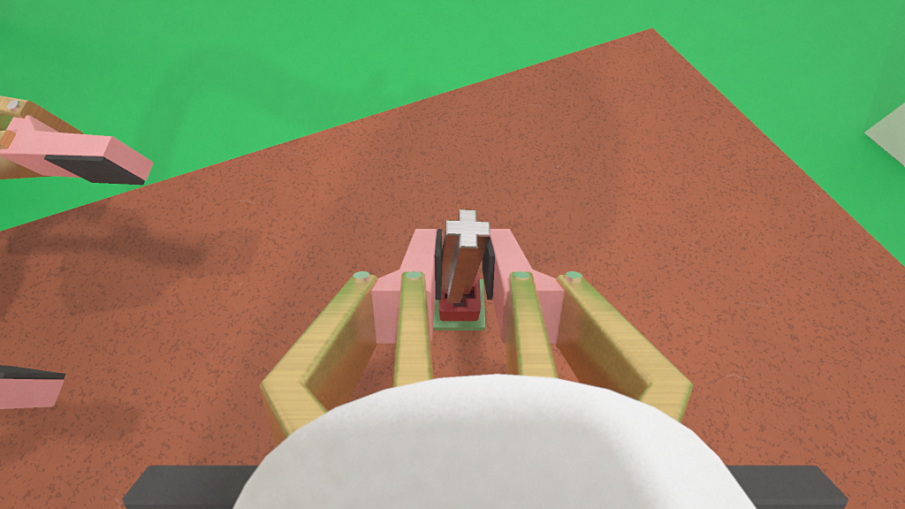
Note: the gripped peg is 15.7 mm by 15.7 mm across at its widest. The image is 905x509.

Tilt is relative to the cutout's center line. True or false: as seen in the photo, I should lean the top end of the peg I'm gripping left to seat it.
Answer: True
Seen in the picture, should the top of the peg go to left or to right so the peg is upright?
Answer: left
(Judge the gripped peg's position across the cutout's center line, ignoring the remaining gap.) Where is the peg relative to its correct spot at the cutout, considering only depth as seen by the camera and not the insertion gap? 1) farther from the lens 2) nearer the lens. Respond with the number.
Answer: 2
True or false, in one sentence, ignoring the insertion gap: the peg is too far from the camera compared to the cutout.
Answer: False, it is not too far from the camera.
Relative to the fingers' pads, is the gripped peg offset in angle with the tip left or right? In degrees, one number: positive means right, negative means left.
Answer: -5
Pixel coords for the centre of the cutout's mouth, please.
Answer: (459, 291)
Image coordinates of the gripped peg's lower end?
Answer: (453, 288)
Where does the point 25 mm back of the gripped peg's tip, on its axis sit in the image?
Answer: (458, 268)
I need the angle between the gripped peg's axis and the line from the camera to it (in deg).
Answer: 21
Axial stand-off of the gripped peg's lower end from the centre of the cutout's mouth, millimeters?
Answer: 10.1 mm
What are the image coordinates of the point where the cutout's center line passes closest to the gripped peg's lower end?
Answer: (460, 284)
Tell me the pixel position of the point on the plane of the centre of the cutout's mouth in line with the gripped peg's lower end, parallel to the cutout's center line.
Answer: (453, 295)
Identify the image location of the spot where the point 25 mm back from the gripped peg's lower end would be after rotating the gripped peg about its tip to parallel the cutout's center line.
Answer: (453, 268)
